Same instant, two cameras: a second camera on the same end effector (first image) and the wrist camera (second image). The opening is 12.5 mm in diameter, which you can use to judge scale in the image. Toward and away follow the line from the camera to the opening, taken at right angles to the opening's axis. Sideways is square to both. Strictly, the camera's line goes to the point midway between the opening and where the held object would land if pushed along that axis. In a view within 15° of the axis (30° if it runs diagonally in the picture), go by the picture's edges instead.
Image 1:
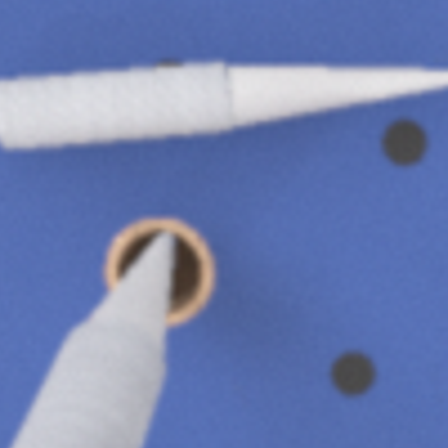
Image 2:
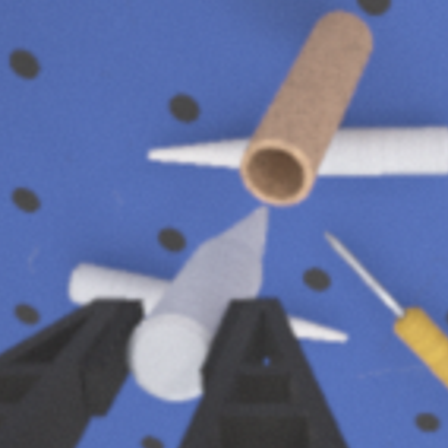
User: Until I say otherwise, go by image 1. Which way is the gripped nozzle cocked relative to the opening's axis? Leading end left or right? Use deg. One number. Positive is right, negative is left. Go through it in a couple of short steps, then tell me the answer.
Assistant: Leading end at (166, 239)
50 mm back along its center line: (103, 389)
If it were straight, that would be at (160, 242)
The difference has a component of 63.2 px left
At about 9.25 px/mm, that's 63.2 / 9.25 = 6.8 mm
Its tail end leans asin(6.8 / 50) = 8° that way, so its leading end points right
=> 8
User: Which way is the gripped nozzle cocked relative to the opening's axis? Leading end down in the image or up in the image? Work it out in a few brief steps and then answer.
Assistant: Leading end at (166, 239)
50 mm back along its center line: (103, 389)
If it were straight, that would be at (160, 242)
The difference has a component of 148.1 px down in the image
At about 9.16 px/mm, that's 148.1 / 9.16 = 16.2 mm
Its tail end leans asin(16.2 / 50) = 19° that way, so its leading end points up in the image
=> Up
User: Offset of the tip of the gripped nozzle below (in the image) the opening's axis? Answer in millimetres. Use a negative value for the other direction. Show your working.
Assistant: Leading end at (166, 239), opening at (160, 272)
Gap along the axis ≈ 7.2 mm
Pushed straight in, it lands at (167, 238)
Its miss has a component of 34.1 px up in the image
Scale that way ≈ 6.98 px/mm
Offset = 34.1 / 6.98 = 4.9 mm
=> -4.9
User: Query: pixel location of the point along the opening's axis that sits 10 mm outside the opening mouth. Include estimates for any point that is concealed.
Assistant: (158, 274)
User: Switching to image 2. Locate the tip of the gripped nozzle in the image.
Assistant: (263, 211)
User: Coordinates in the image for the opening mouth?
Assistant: (275, 173)
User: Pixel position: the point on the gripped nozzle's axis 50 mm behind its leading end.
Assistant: (219, 282)
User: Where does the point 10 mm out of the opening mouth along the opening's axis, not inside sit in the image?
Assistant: (263, 198)
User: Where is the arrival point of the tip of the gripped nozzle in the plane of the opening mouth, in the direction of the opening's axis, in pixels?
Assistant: (272, 193)
